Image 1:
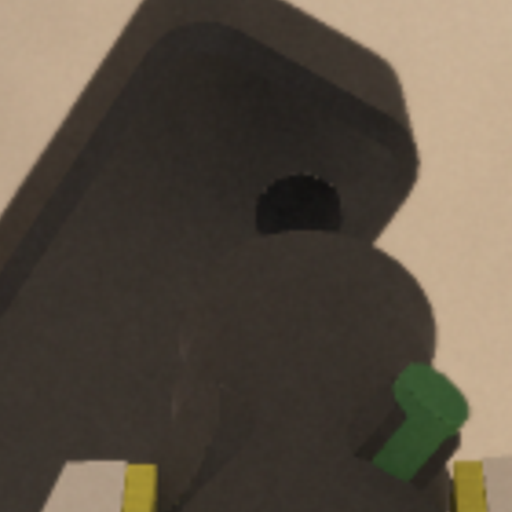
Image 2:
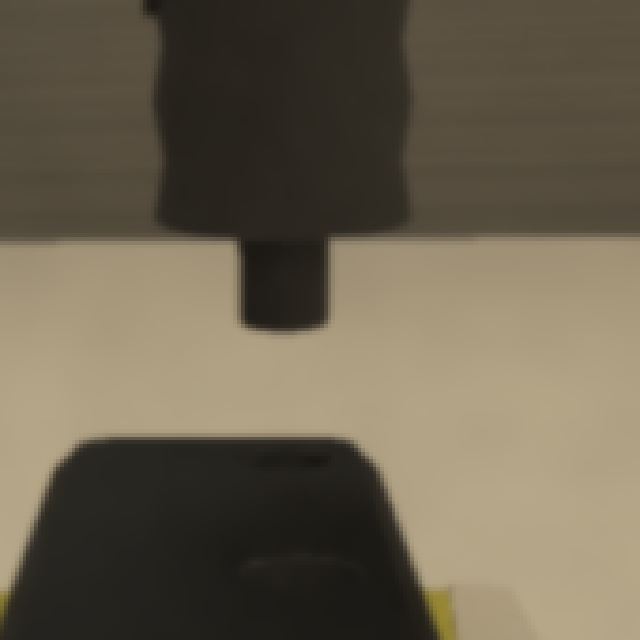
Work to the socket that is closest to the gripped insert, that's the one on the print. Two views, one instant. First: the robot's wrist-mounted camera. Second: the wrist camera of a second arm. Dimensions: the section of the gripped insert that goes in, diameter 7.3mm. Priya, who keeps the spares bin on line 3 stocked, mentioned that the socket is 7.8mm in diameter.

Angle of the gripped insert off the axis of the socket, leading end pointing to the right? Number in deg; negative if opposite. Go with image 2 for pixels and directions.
0
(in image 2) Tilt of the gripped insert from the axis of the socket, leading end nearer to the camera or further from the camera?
Further
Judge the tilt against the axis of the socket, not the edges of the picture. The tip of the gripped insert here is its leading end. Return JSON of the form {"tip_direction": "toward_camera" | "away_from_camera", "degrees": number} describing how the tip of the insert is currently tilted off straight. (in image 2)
{"tip_direction": "away_from_camera", "degrees": 6}
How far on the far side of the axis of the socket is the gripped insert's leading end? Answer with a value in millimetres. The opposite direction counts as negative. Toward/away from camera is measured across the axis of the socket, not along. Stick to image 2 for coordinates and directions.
0.0
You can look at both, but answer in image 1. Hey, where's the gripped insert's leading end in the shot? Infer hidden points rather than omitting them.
[307, 277]
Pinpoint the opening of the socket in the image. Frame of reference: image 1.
[299, 214]
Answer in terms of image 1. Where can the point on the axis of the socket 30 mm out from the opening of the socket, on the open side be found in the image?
[322, 401]
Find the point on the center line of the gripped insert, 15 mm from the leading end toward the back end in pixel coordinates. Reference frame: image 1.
[307, 386]
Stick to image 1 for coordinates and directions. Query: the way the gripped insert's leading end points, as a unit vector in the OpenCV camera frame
[0.02, -0.47, 0.88]
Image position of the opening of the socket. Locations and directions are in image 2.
[284, 458]
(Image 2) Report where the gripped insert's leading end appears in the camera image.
[284, 322]
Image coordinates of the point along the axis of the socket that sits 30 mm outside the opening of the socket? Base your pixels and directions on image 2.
[283, 89]
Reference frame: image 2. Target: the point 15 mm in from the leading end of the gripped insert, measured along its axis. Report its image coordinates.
[282, 138]
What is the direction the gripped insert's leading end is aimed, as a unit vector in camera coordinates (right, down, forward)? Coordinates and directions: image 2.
[0.01, 0.98, 0.18]
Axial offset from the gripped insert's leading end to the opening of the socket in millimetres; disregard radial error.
11.2 mm
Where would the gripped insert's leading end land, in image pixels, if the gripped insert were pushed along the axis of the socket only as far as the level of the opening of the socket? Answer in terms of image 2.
[284, 458]
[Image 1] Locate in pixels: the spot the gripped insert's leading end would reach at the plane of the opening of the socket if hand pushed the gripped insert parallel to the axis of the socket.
[299, 214]
